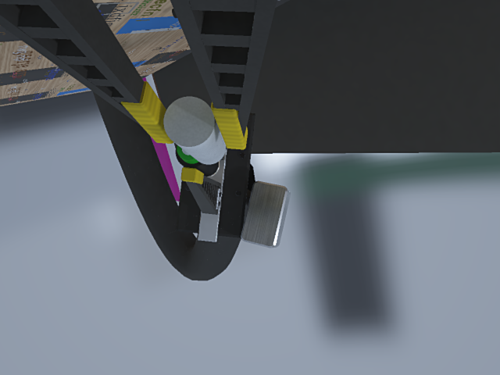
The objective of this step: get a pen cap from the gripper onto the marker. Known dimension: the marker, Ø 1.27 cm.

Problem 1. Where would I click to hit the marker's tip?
(185,146)

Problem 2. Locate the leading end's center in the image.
(208,147)

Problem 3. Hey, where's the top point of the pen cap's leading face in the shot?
(208,130)

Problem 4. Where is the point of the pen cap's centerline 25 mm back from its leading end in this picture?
(200,137)

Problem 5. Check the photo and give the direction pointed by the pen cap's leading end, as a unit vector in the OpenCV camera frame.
[0.00, 0.04, 1.00]

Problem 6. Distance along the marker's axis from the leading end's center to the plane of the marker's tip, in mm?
Hard to tell when looking along the axis: probably 2 to 19 mm. A look from the side would settle it.

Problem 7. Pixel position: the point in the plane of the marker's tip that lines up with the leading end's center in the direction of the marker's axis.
(210,149)

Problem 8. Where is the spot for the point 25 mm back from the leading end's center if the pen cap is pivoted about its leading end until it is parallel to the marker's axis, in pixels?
(200,137)

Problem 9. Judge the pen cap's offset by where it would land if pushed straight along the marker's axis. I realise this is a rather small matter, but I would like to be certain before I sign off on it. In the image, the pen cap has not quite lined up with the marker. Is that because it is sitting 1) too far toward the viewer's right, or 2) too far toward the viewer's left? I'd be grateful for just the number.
1

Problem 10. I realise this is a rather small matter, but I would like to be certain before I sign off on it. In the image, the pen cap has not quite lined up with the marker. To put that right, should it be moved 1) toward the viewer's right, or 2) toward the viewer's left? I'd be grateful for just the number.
2

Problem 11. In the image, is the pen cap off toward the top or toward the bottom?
Bottom

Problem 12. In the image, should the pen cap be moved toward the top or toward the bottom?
Top
